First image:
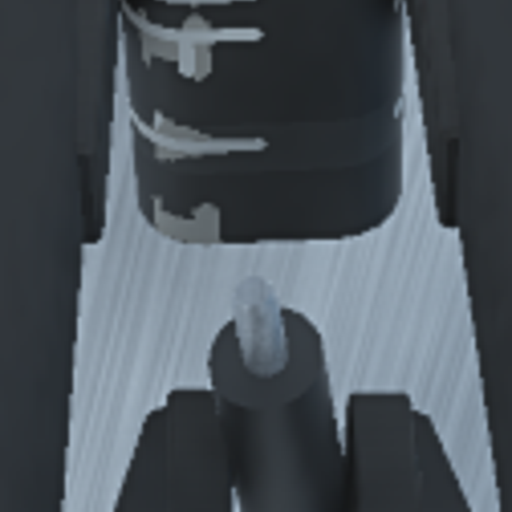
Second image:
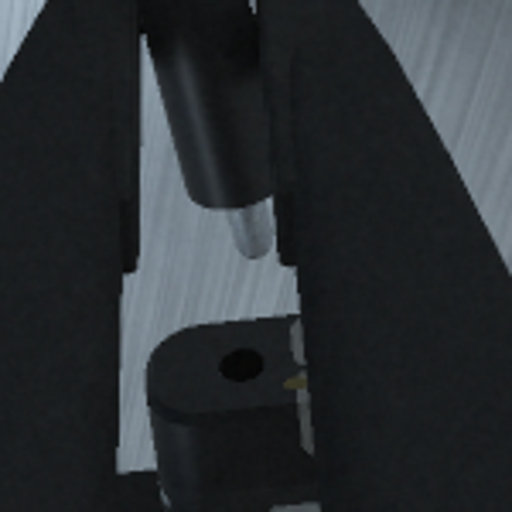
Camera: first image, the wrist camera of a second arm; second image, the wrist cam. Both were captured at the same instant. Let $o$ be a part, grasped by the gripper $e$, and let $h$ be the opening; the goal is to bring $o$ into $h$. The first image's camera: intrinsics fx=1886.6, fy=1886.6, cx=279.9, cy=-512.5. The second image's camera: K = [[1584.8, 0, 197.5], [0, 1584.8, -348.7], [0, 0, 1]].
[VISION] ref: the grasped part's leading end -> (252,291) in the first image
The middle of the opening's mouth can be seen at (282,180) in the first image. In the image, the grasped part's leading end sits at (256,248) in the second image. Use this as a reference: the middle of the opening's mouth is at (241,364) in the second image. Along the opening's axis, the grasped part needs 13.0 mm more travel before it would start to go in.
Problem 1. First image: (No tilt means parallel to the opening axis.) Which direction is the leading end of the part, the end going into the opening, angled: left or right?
left
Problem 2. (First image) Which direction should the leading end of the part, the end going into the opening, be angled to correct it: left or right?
right
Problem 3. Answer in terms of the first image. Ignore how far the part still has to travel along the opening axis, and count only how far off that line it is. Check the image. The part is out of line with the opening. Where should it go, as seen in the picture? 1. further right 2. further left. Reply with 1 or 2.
1
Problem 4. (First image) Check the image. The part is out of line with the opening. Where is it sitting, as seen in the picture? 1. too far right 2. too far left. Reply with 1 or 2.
2
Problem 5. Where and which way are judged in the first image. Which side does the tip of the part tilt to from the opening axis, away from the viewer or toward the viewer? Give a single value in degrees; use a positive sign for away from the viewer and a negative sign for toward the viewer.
+0.7
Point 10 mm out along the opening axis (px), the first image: (285,264)
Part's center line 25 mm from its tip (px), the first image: (290,478)
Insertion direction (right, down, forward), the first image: [-0.02, -0.88, -0.48]
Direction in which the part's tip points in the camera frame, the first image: [-0.13, -0.88, -0.47]
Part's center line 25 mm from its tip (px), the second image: (198,20)
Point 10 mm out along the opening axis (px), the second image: (230,277)
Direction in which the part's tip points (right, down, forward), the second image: [0.22, 0.93, 0.28]
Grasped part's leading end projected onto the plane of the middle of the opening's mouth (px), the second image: (270,362)
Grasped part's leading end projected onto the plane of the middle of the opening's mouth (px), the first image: (248,182)
